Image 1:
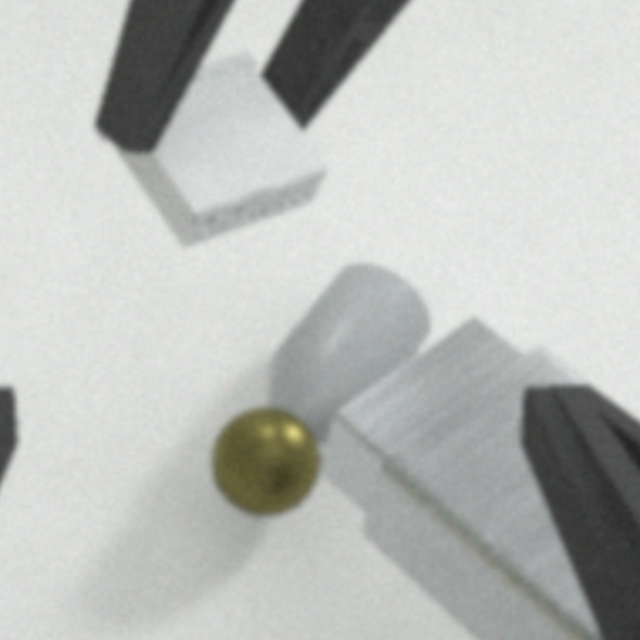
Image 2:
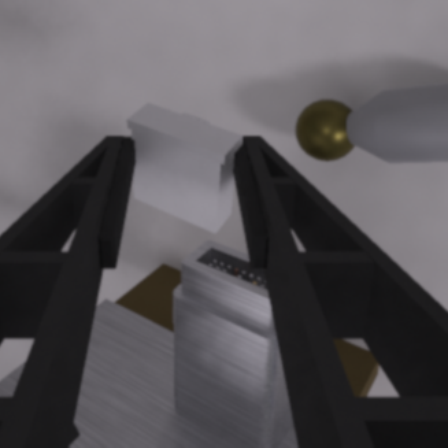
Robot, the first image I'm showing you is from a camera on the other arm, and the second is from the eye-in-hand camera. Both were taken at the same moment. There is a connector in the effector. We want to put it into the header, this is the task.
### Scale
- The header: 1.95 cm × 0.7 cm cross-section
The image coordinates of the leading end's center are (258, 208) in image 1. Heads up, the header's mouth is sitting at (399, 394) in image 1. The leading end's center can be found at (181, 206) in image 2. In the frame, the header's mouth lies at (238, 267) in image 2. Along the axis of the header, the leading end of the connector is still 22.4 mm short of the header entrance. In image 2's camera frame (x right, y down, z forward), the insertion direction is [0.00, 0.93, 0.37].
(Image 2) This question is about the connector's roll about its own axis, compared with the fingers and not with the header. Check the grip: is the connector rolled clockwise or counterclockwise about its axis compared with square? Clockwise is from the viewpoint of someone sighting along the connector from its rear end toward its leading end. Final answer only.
Clockwise
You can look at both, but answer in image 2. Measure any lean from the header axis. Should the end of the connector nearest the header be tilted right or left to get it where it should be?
right
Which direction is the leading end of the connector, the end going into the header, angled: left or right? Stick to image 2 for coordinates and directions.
left
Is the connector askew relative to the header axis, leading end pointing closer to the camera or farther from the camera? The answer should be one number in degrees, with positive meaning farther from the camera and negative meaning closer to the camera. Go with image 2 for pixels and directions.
13
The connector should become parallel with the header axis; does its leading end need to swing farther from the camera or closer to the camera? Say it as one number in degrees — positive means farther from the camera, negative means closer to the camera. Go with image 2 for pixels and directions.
-13
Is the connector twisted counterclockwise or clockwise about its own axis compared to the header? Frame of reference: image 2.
Counterclockwise
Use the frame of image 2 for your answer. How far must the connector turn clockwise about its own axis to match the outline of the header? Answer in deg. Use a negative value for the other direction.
4
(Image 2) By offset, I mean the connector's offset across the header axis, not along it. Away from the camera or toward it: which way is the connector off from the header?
toward
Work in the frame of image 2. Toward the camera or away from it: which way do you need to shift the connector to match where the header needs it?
Away
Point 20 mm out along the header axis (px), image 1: (286, 298)
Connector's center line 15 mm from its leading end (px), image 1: (191, 117)
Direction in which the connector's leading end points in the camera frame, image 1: [0.54, 0.77, -0.34]
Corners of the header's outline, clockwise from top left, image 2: (195, 260), (211, 247), (282, 274), (268, 290)
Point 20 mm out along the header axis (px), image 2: (241, 191)
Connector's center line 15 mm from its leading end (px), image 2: (183, 147)
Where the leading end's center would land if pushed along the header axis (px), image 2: (182, 297)
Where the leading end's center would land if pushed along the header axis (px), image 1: (396, 321)
